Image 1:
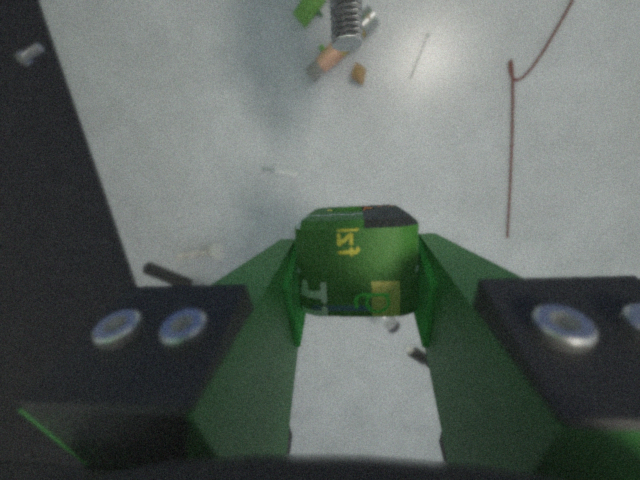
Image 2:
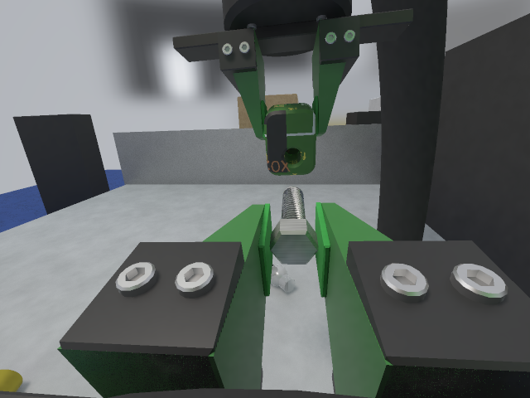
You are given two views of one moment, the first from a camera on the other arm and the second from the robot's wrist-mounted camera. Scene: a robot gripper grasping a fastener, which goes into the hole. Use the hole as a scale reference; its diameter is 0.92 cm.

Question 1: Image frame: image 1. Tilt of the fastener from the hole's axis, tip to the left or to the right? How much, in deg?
0°
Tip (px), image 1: (347, 44)
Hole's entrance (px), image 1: (351, 209)
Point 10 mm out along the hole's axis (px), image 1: (350, 171)
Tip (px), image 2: (292, 194)
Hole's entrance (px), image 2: (292, 157)
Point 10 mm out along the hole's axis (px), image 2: (293, 164)
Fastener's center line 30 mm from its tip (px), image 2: (293, 249)
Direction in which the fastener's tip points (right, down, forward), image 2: [0.09, -0.51, 0.86]
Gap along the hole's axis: 40.4 mm
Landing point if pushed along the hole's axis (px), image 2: (292, 157)
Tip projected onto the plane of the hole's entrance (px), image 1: (353, 209)
